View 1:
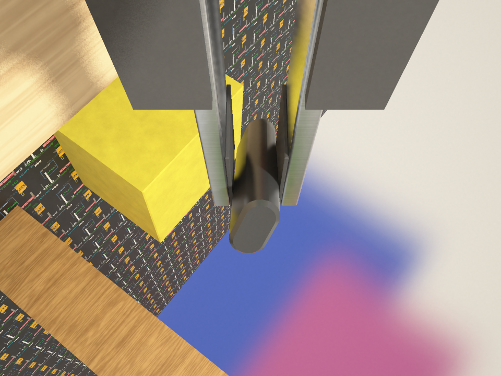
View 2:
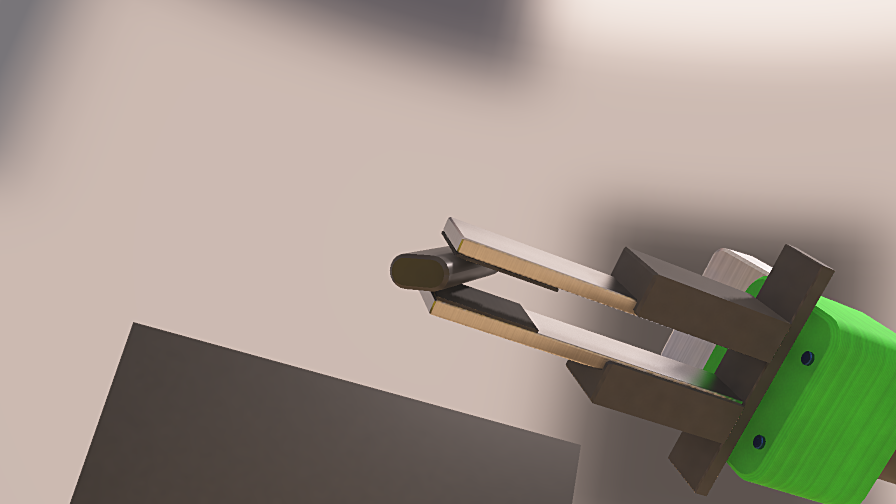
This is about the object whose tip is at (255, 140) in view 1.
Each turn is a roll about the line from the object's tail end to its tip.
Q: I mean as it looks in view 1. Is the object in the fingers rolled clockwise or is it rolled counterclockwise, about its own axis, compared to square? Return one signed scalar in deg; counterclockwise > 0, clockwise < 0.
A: -23.2
